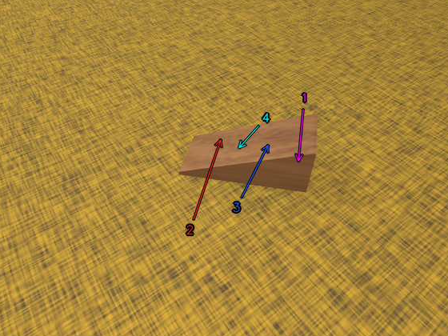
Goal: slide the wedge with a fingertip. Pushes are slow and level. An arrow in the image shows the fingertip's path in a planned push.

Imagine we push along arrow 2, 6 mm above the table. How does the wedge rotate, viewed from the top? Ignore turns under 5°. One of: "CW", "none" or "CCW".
CW
